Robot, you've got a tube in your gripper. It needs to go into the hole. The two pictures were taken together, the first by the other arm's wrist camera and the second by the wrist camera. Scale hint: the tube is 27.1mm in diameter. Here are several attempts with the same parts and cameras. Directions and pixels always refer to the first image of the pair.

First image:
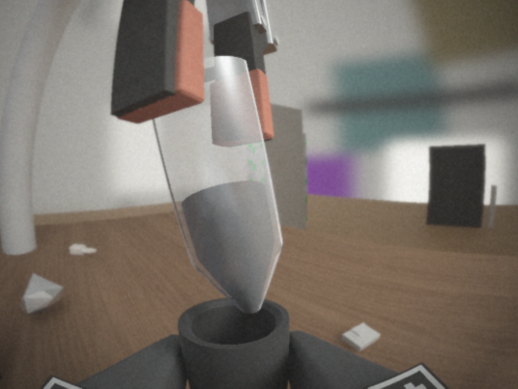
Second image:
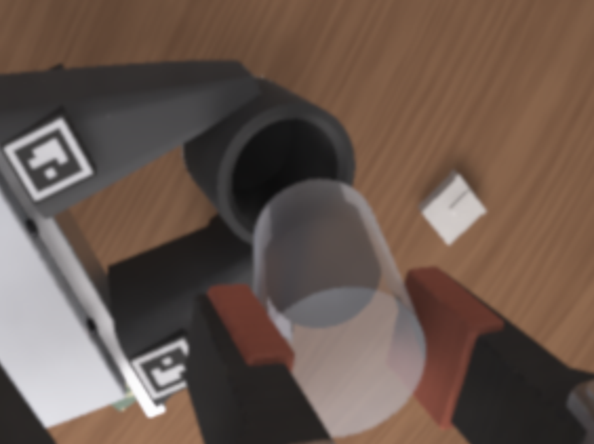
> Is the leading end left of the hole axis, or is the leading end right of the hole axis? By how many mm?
right, 6.2 mm

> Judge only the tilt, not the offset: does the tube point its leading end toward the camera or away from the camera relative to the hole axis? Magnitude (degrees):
away, 16°

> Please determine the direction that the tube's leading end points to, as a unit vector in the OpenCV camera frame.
[0.21, 0.97, 0.13]

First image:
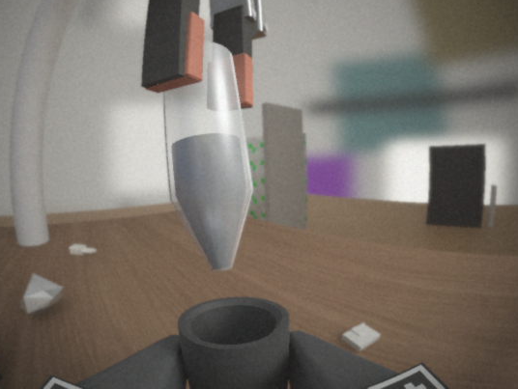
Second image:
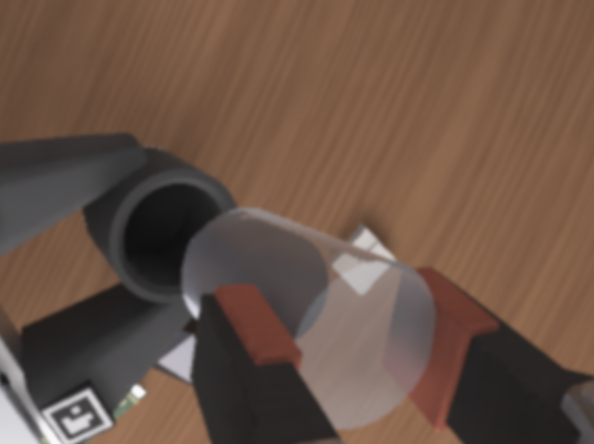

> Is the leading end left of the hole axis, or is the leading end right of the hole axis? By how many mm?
left, 2.6 mm

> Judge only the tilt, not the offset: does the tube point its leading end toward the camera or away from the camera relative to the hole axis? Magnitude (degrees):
toward, 3°

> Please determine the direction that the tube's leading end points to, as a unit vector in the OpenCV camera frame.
[0.13, 0.97, -0.20]

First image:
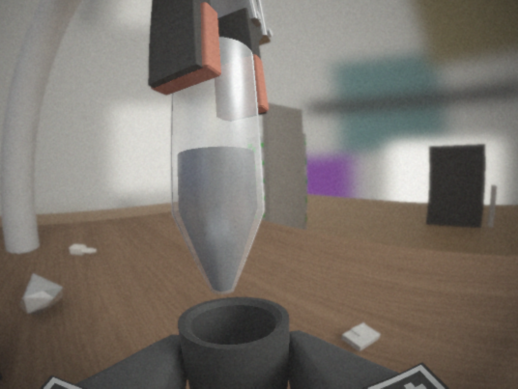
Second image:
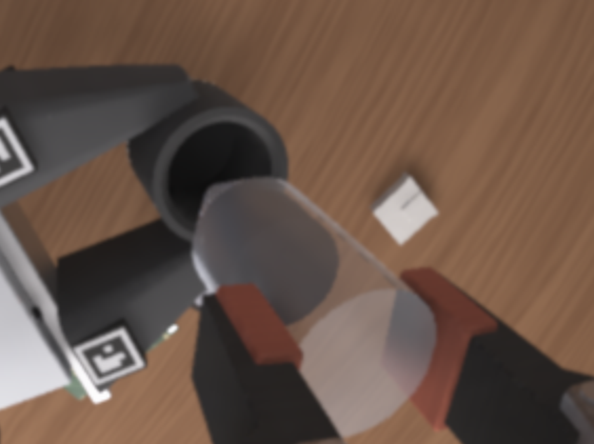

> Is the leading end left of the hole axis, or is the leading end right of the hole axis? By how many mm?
left, 2.7 mm

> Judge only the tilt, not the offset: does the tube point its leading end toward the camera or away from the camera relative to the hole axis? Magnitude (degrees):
toward, 1°

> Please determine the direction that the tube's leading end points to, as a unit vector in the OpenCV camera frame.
[0.05, 0.98, -0.17]

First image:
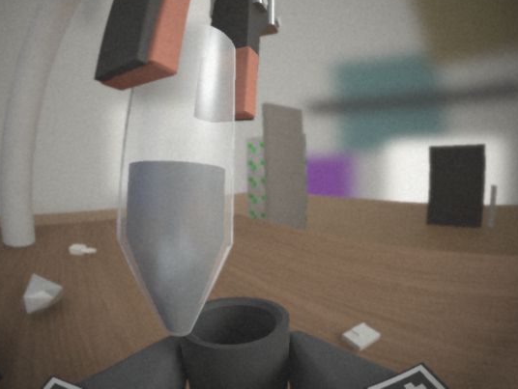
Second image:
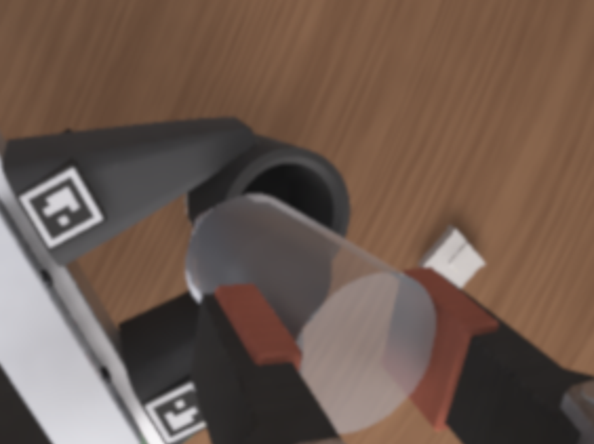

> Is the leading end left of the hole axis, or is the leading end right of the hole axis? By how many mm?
left, 16.3 mm

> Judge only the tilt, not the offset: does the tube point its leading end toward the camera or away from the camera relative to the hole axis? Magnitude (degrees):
toward, 1°

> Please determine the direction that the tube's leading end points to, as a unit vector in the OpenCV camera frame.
[-0.01, 0.98, -0.19]

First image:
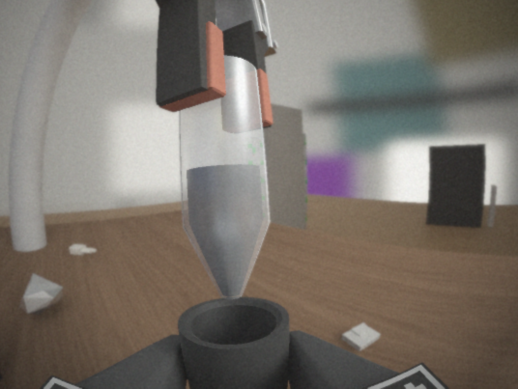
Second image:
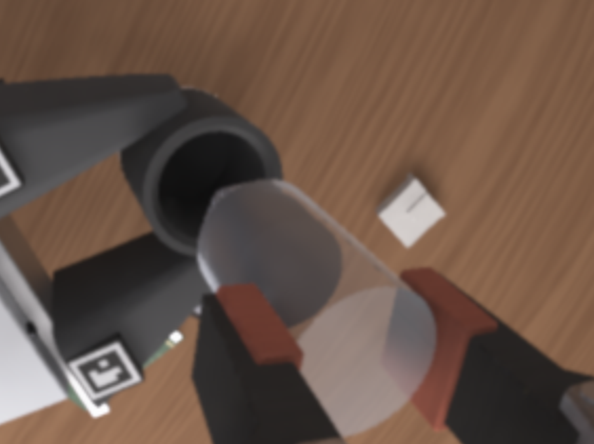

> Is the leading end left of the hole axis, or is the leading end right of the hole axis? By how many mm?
0.0 mm

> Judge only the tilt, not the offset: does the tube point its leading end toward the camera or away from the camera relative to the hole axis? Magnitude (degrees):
0°

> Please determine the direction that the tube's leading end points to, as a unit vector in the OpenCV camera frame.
[0.06, 0.99, -0.16]
